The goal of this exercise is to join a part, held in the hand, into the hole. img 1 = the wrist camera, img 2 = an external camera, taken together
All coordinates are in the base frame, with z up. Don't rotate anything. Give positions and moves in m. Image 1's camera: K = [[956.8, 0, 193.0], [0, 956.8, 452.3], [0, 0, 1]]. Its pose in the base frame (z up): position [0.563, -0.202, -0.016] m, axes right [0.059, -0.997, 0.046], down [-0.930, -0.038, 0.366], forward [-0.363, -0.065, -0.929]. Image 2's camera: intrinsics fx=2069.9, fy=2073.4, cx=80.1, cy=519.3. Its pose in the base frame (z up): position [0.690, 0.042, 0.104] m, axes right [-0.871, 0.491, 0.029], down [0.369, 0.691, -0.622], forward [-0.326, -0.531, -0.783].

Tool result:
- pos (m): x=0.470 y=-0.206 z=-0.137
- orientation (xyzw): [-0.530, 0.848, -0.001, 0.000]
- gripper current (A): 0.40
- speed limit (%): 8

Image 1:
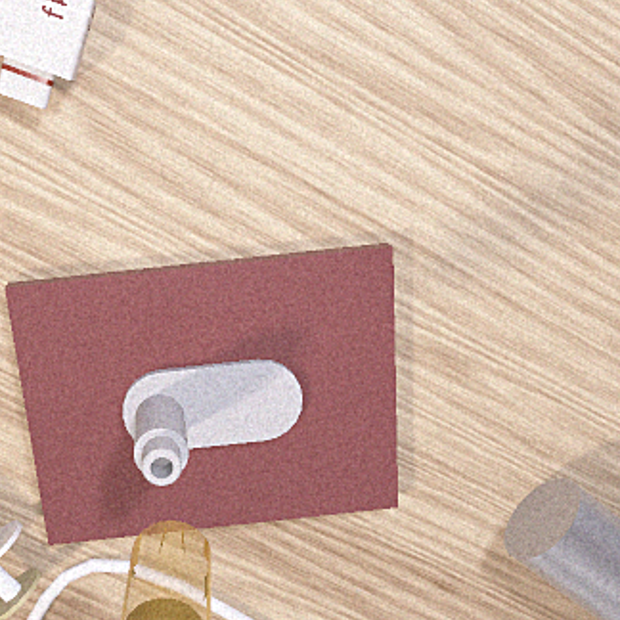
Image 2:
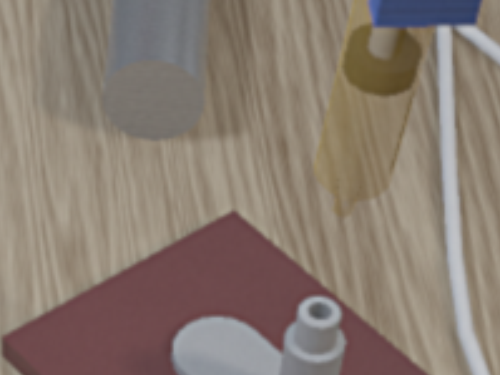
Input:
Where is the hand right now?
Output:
x=0.470 y=-0.206 z=-0.137
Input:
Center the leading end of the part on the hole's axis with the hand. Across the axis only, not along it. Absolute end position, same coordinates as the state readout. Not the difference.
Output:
x=0.473 y=-0.204 z=-0.137
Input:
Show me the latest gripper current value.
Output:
0.40 A
